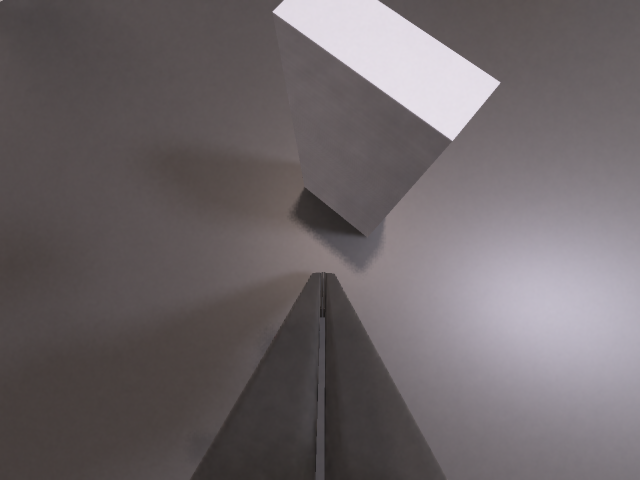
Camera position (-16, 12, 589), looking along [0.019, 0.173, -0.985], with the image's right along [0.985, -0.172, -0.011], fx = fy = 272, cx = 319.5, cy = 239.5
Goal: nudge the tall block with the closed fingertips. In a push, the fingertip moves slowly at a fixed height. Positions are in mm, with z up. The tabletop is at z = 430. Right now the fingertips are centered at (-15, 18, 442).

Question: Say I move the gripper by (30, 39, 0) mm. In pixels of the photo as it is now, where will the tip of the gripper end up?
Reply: (363, 197)

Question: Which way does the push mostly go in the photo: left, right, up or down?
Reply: up

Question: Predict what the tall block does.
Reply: It slides, and turns counterclockwise by about 35° (seen from above).

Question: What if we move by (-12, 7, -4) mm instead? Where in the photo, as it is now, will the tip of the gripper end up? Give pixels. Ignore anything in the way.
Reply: (300, 268)
